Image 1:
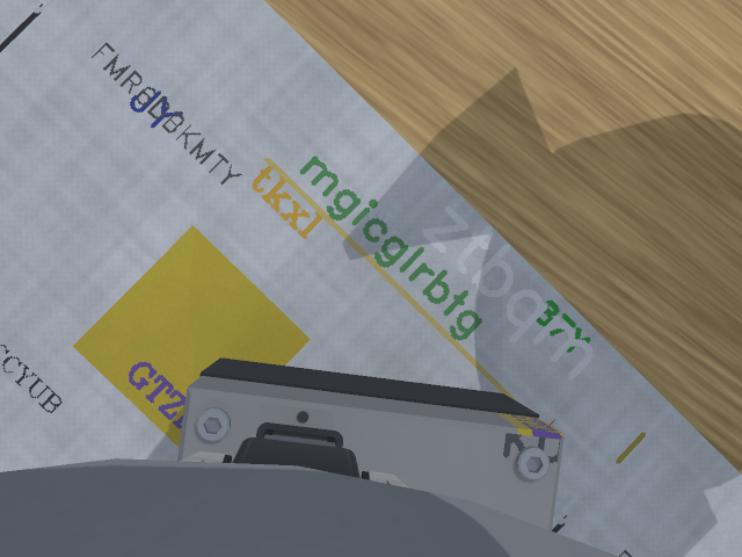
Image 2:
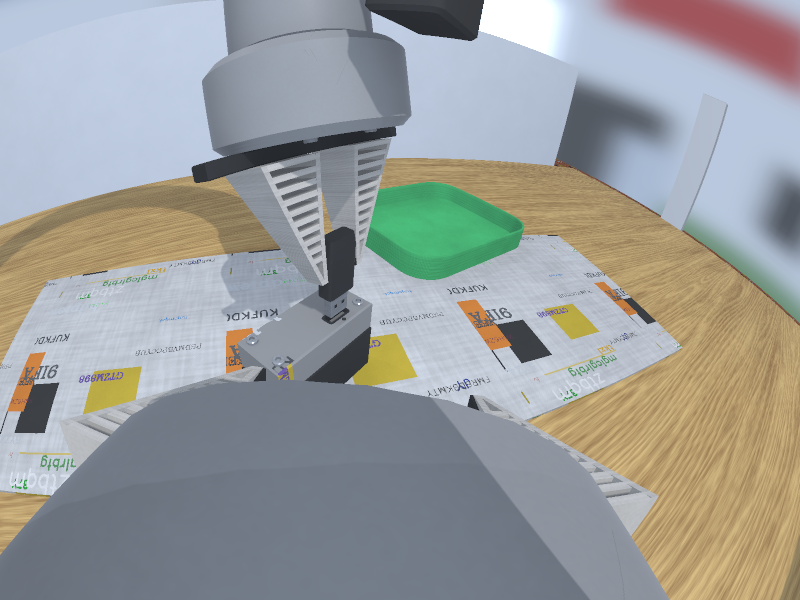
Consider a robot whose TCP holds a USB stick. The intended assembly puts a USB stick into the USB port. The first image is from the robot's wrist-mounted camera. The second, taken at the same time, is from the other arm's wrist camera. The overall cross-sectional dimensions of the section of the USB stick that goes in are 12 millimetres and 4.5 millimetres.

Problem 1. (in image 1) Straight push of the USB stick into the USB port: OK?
Yes. It's lined up and straight, so push it straight in.
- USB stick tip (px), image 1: (298, 451)
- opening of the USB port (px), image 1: (298, 448)
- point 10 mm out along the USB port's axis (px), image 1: (296, 462)
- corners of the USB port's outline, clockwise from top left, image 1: (263, 428), (337, 437), (333, 467), (259, 458)
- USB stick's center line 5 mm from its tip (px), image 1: (297, 458)
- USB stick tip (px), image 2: (335, 310)
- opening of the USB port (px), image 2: (335, 314)
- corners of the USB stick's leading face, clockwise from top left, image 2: (324, 314), (340, 303), (346, 307), (331, 318)
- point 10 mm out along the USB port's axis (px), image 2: (336, 298)
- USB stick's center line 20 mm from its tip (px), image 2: (336, 277)
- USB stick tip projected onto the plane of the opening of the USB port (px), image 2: (335, 314)
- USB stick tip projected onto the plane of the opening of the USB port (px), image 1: (299, 448)

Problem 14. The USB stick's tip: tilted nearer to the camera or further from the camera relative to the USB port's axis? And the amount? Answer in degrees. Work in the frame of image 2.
0°
